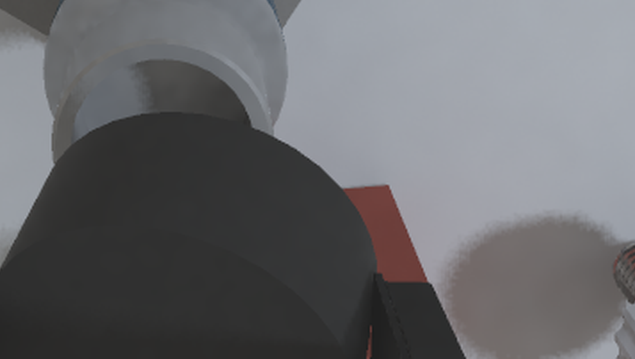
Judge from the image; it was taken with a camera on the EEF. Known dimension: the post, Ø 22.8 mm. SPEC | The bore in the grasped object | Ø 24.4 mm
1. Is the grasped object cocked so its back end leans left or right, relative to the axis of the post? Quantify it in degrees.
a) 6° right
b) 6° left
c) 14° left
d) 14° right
c

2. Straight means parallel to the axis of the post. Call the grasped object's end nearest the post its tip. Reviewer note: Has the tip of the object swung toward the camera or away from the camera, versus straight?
The tip has swung 17° toward the camera.

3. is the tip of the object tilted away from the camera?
no
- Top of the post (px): (162, 146)
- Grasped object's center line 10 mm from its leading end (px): (174, 339)
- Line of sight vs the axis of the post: 22°
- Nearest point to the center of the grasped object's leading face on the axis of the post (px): (159, 245)
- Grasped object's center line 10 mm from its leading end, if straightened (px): (205, 311)
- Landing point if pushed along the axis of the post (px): (199, 151)
